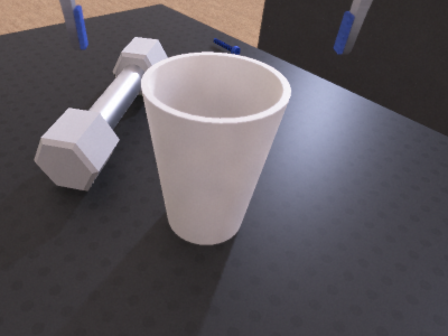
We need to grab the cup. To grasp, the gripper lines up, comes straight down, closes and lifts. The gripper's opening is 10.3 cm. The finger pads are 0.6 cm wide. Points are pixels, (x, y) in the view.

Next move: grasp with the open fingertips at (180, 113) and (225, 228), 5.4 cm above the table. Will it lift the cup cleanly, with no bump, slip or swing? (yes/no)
yes
